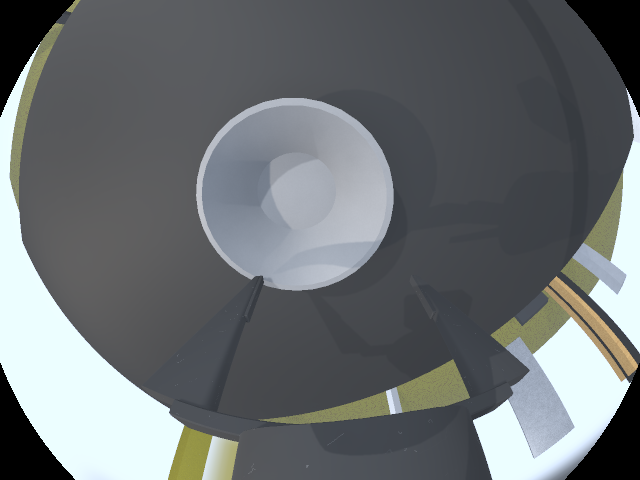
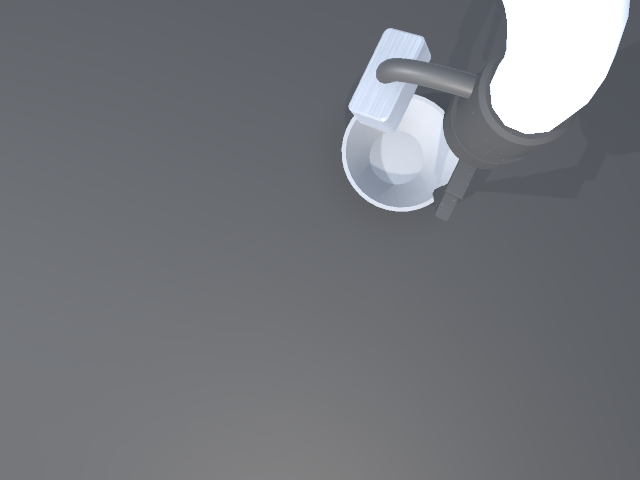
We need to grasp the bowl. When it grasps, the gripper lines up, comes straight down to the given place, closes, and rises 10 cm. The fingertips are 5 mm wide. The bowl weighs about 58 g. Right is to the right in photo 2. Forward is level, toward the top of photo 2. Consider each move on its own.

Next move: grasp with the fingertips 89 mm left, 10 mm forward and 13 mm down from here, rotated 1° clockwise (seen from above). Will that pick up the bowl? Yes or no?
No

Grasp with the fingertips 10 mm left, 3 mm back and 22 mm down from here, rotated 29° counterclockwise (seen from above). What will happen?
It slips out as the fingers close.

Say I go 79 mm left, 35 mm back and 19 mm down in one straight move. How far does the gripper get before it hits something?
About 15 mm
